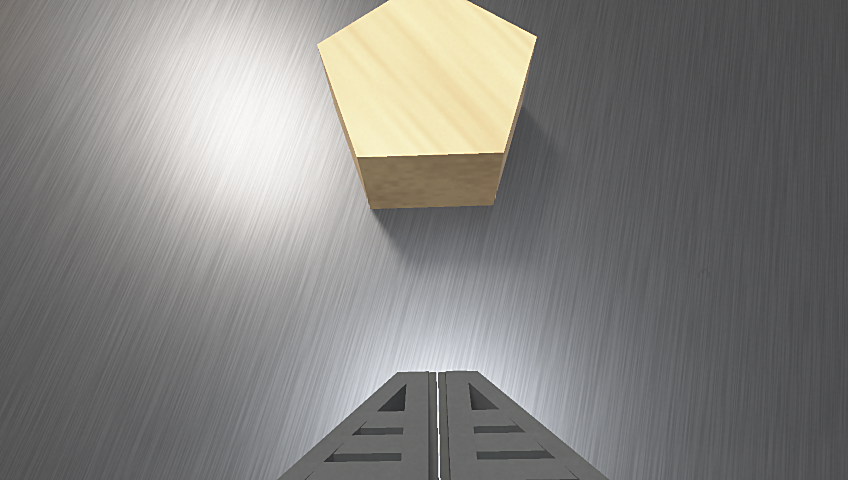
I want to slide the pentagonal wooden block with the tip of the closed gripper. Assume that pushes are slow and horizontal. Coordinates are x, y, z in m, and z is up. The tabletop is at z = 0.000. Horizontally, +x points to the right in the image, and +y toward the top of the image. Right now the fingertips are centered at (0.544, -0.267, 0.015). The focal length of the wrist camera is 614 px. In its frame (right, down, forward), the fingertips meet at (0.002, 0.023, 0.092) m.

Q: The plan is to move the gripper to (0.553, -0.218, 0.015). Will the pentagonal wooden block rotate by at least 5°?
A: Yes.

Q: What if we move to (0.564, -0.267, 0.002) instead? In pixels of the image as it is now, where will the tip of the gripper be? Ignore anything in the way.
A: (556, 404)

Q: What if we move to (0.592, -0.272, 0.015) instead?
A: (767, 426)
